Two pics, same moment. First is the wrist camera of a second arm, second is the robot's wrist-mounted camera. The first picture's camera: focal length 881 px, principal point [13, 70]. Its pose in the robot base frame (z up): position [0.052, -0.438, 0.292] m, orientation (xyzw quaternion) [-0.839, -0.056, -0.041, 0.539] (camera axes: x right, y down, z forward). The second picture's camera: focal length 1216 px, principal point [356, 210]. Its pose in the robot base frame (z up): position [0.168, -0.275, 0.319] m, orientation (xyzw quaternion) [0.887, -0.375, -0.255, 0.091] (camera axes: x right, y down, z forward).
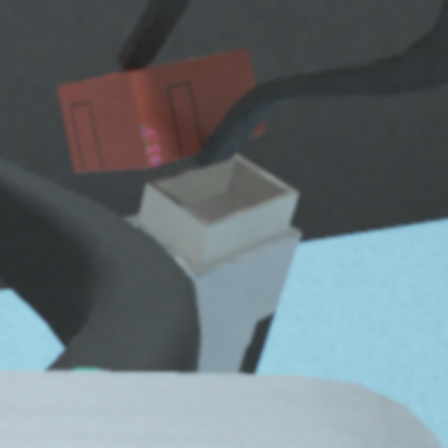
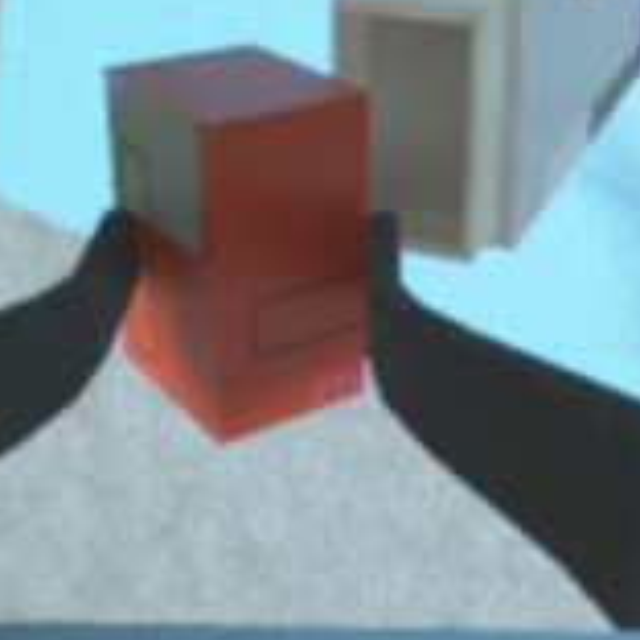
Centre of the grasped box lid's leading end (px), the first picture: [170, 153]
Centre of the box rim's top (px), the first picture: [223, 187]
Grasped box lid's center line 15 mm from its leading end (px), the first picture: [157, 86]
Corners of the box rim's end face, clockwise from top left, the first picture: [146, 183], [237, 154], [299, 192], [208, 227]
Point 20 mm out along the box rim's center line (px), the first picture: [245, 108]
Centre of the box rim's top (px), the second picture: [402, 131]
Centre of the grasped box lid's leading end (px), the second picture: [309, 214]
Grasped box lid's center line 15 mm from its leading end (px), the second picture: [196, 244]
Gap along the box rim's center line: 6.3 mm
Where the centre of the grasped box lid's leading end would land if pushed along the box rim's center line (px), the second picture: [331, 196]
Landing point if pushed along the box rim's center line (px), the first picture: [165, 177]
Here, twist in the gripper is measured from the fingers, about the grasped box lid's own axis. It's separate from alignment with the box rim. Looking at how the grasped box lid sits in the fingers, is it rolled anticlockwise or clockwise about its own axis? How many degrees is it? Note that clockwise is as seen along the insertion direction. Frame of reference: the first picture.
0°
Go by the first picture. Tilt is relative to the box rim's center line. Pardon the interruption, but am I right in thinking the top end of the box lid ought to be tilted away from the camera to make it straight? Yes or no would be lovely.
No
